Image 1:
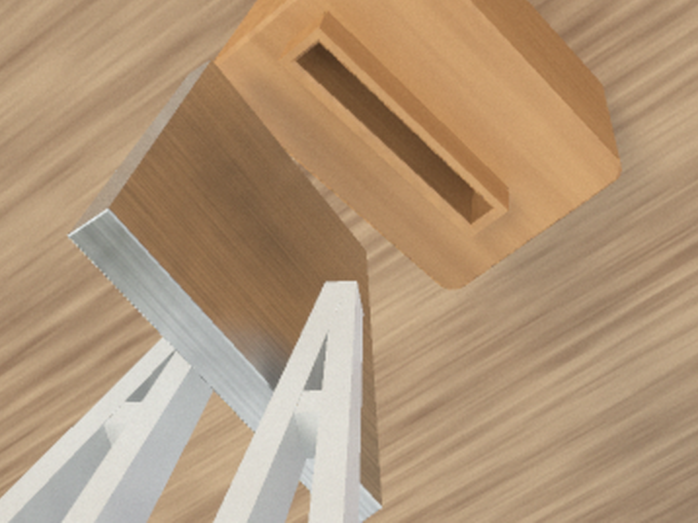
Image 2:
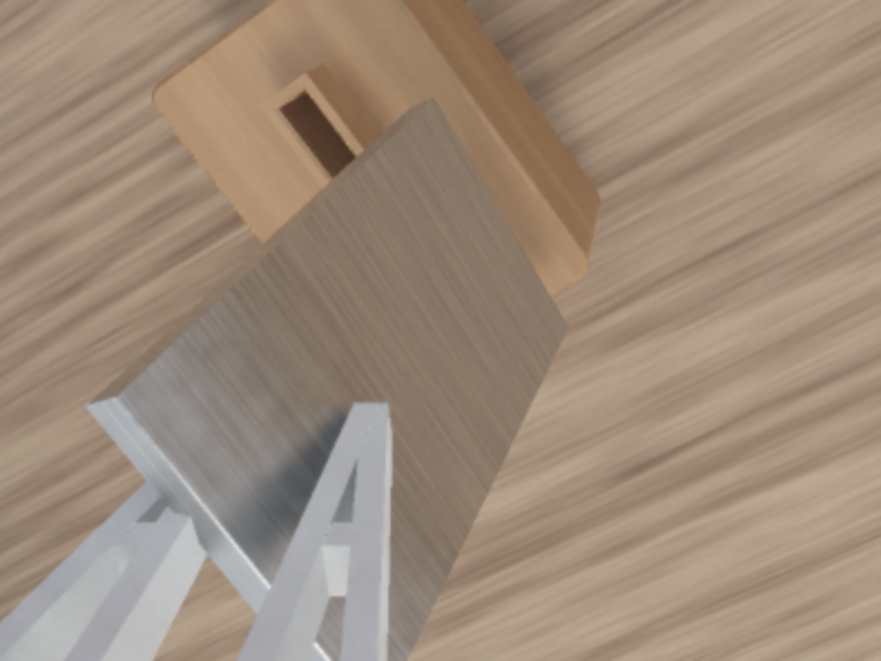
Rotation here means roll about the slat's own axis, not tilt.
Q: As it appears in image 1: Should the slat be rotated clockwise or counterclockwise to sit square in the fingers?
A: clockwise
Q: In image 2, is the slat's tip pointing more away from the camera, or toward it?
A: away
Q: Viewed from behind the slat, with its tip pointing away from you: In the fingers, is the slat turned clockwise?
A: no
